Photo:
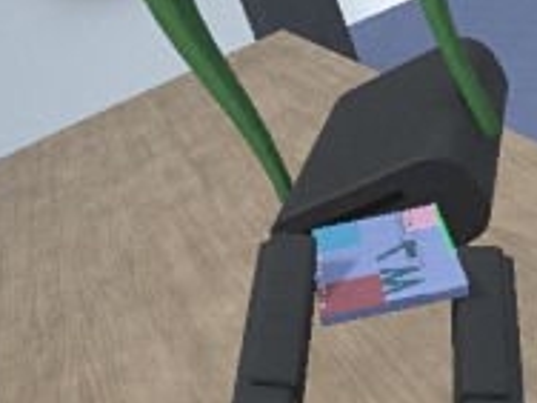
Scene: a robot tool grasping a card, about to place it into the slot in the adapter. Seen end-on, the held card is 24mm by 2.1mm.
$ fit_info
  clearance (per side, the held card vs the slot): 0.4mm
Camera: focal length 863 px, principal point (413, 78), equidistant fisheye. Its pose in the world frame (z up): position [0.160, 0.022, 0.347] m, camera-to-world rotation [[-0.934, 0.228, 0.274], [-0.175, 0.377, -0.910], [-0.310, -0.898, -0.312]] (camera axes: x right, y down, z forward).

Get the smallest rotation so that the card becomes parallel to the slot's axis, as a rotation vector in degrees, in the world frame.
[-4, -1, -19]
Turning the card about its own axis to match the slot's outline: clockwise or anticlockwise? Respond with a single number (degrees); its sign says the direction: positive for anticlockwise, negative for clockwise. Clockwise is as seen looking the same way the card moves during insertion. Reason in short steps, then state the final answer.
Across its leading end, its midline runs from (313, 234) to (436, 208)
Matched to the slot, that would run from (322, 253) to (428, 188)
So it's rolled about 22° clockwise
Answer: 22
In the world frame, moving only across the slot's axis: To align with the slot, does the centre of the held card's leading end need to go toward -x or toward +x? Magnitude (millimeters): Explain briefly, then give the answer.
Move to the right ≈ -4.3 mm, along [-0.80, -0.04, -0.60]
Move further from the camera ≈ 5.9 mm, along [0.60, -0.05, -0.80]
x: -4.3 × -0.8 + 5.9 × 0.6 = 7.0 mm
Answer: 7.0 mm +x
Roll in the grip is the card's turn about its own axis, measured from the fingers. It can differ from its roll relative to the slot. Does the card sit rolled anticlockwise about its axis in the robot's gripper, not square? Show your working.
Across its leading end, its midline runs from (313, 234) to (436, 208)
Square in the fingers, that would run from (312, 220) to (436, 222)
So it's rolled about 14° anticlockwise
Answer: Yes
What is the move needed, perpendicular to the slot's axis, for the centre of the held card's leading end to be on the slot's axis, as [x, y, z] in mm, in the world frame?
[7.0, -0.1, -2.2]
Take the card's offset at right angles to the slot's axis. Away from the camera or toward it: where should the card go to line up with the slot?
Away from it
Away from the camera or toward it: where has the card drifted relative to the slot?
Toward it
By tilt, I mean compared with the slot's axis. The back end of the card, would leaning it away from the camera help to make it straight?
Yes
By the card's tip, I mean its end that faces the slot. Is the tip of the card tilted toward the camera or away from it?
away
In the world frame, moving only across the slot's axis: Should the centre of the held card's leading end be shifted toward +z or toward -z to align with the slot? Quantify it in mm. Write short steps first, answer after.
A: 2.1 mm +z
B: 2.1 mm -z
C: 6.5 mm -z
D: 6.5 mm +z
Move to the right ≈ -4.3 mm, along [-0.80, -0.04, -0.60]
Move further from the camera ≈ 5.9 mm, along [0.60, -0.05, -0.80]
z: -4.3 × -0.6 + 5.9 × -0.8 = -2.1 mm
Answer: B
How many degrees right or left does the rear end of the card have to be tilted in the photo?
13° left.
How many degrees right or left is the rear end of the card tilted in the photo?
13° right.
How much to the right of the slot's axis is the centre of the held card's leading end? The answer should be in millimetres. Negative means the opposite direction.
4.3
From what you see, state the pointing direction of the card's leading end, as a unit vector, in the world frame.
[0.33, -0.94, -0.02]
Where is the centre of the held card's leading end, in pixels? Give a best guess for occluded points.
(374, 221)
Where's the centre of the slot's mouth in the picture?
(353, 216)
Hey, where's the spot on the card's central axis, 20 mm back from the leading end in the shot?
(386, 270)
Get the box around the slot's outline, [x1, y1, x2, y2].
[301, 189, 408, 242]
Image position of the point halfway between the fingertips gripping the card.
(385, 261)
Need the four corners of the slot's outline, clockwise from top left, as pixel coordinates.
(301, 232), (401, 189), (408, 200), (308, 242)
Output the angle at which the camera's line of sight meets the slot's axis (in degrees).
37
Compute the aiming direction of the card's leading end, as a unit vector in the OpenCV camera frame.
[-0.14, -0.26, 0.95]
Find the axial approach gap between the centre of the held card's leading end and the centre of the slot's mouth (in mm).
7.0
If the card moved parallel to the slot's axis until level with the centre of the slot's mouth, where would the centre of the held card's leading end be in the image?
(381, 201)
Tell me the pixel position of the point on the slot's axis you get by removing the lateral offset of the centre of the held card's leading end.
(345, 236)
